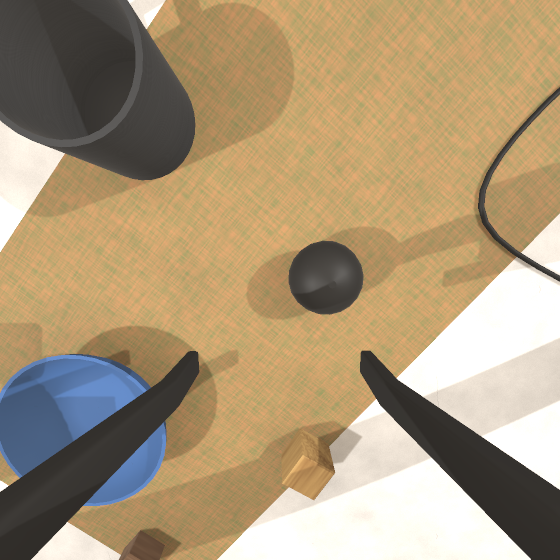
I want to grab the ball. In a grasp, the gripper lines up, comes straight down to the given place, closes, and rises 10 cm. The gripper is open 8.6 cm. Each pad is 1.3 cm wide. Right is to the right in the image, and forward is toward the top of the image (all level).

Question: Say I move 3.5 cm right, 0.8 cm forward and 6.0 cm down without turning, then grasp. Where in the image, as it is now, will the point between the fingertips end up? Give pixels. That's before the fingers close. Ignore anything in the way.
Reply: (325, 313)

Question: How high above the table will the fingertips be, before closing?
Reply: 3.3 cm

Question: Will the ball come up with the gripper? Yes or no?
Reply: No
